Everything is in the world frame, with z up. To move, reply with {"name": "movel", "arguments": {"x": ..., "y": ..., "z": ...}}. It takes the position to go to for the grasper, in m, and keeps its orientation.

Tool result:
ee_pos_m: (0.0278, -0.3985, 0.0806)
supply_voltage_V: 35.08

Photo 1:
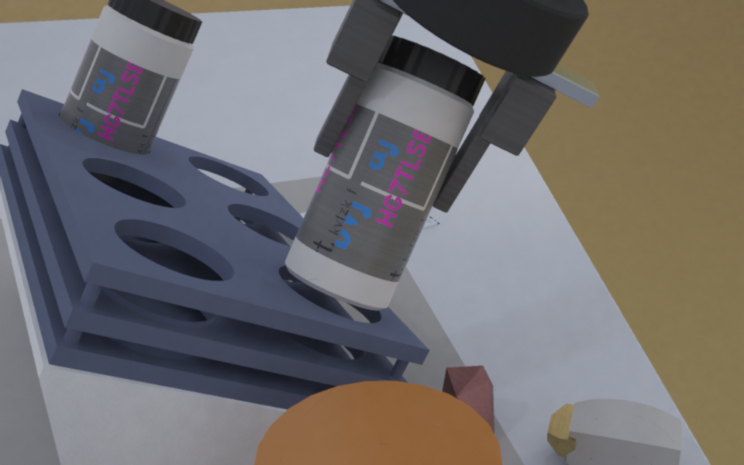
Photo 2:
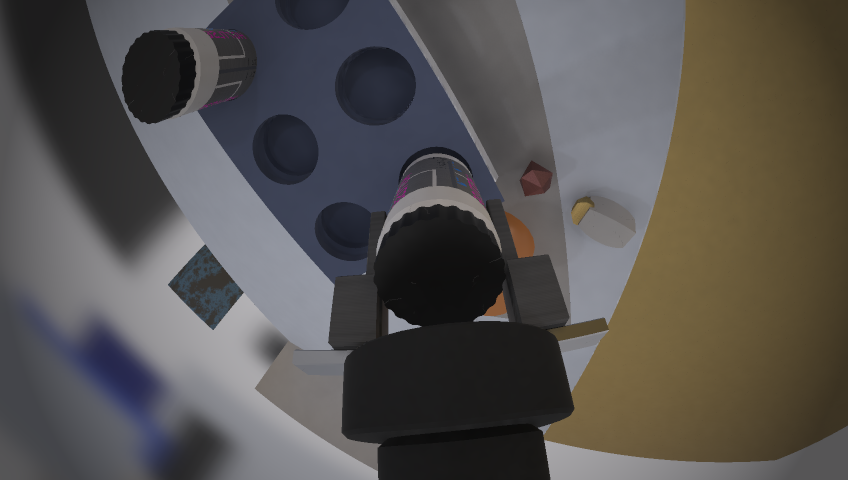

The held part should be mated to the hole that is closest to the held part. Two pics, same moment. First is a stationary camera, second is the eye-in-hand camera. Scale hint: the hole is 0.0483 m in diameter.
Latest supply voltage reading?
35.08 V
